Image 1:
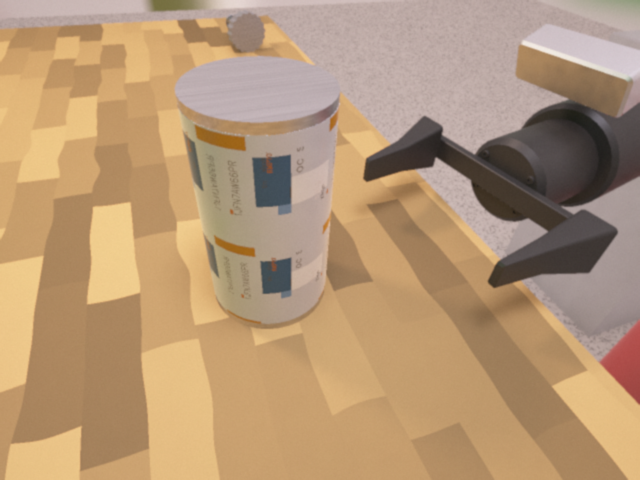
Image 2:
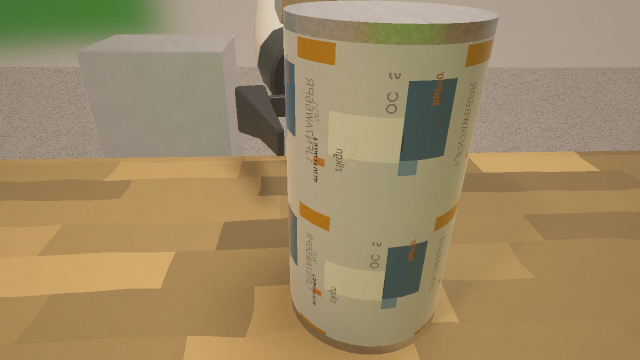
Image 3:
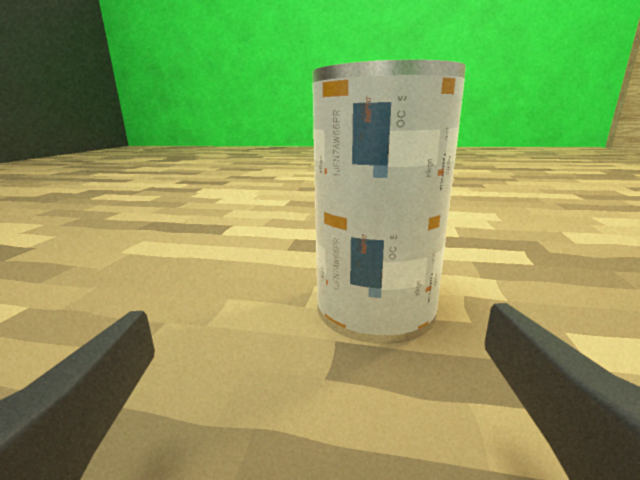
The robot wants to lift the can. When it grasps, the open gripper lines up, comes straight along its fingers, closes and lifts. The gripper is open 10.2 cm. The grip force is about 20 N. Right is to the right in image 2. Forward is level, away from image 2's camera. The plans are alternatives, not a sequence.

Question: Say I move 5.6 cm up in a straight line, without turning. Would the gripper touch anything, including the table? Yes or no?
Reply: No

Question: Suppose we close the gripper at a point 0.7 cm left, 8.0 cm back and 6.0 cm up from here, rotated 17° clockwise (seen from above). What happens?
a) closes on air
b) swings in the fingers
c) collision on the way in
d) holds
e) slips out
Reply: d

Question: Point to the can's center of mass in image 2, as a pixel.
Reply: (372, 178)

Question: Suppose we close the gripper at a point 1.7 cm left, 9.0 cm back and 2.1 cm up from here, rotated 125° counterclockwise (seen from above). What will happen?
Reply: It's held firmly, and lifts cleanly.
